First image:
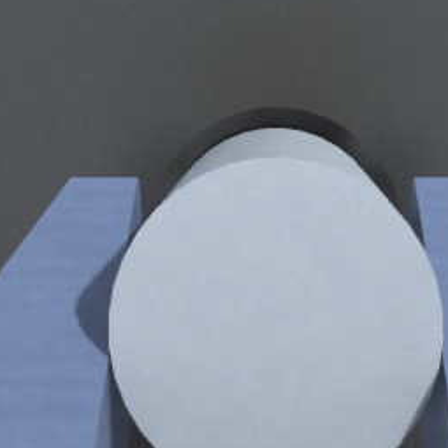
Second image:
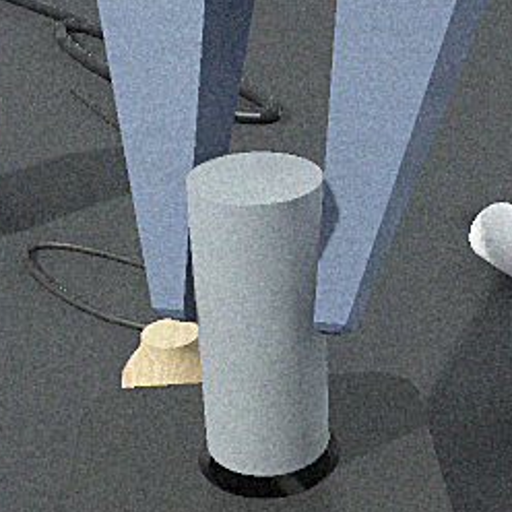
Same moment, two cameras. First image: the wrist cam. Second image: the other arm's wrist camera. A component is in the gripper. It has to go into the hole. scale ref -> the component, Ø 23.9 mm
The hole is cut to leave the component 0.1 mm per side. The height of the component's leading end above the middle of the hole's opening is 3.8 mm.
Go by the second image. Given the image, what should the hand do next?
It's lined up and straight, so guide it straight in.
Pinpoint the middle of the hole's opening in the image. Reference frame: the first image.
(275, 237)
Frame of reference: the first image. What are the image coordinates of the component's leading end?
(275, 242)
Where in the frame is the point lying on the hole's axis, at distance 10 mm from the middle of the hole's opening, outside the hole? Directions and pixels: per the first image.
(275, 248)
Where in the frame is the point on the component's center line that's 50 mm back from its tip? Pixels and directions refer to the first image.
(275, 315)
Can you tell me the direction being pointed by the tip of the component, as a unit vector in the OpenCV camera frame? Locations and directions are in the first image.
[0.00, 0.12, 0.99]
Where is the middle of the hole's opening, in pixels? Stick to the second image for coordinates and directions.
(269, 453)
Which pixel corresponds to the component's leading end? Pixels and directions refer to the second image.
(268, 437)
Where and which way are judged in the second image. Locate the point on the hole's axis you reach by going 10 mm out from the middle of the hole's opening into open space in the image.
(267, 411)
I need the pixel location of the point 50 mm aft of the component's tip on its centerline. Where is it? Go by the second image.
(256, 205)
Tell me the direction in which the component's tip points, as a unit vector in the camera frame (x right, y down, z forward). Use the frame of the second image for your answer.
[0.01, 0.89, 0.45]
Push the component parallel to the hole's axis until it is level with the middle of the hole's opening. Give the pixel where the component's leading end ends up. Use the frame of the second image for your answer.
(269, 453)
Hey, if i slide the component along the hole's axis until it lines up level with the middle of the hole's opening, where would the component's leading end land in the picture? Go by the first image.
(275, 238)
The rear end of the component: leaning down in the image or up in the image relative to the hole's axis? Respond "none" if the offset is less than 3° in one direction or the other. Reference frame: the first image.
none
